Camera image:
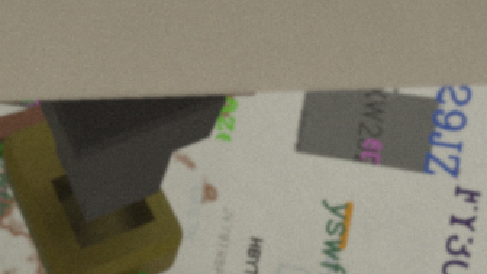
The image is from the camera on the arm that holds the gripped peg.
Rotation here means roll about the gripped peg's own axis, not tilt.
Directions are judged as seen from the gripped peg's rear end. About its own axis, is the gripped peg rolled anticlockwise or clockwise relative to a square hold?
anticlockwise
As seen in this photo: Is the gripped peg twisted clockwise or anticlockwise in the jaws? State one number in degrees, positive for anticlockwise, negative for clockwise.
21
